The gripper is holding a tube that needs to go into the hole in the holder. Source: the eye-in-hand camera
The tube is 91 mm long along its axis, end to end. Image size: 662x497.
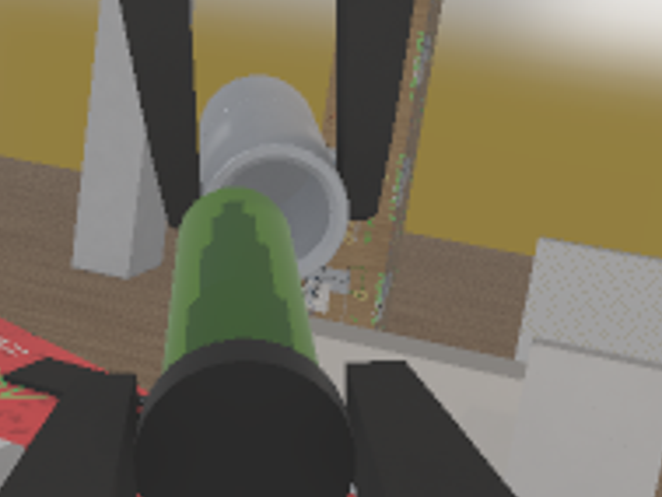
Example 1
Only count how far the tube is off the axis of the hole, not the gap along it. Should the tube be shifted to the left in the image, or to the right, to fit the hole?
It should be shifted to the right.
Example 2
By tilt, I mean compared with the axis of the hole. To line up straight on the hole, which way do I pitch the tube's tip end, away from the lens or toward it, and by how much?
Toward the lens, 3°
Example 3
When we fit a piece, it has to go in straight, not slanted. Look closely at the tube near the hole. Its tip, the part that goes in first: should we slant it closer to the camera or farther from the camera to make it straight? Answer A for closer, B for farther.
A
